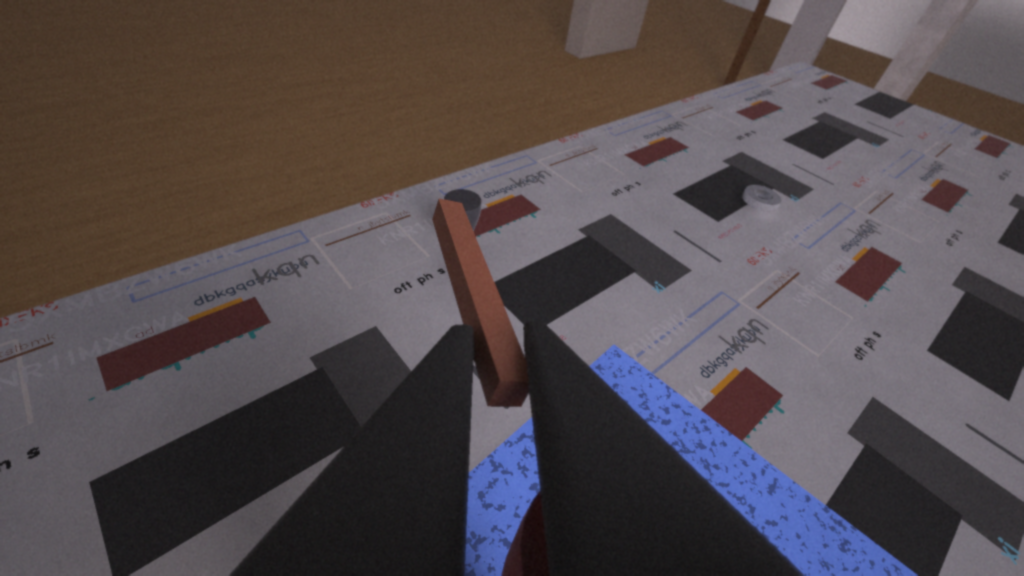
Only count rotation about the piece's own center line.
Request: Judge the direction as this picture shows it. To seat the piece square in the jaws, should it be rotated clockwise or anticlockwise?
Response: anticlockwise

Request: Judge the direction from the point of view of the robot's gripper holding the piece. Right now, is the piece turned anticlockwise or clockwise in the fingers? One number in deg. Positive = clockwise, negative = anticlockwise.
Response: 22

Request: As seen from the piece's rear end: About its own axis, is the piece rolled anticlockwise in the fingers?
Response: no

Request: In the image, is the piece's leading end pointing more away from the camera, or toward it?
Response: away
